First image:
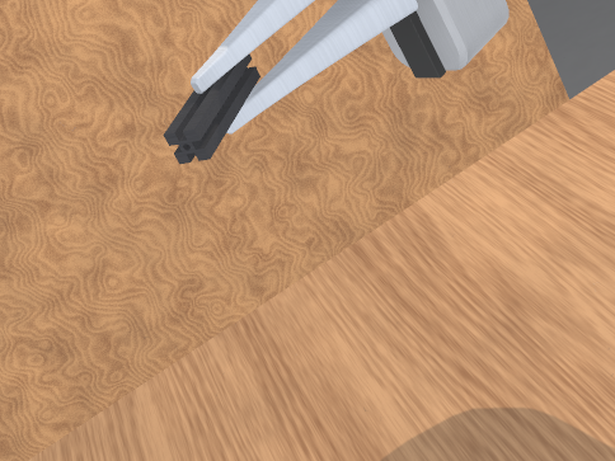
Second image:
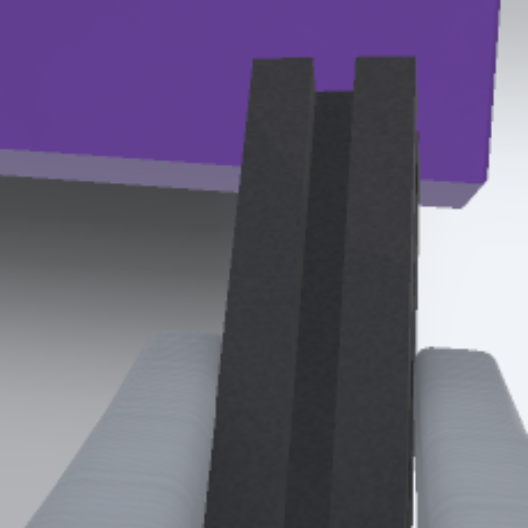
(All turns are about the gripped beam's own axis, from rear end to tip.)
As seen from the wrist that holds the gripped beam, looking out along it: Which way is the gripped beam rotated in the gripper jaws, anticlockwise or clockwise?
Anticlockwise
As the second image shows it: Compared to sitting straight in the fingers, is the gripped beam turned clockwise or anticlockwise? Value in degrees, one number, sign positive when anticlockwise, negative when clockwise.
+6
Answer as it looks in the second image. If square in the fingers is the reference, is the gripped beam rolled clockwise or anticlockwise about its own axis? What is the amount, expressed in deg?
6° anticlockwise
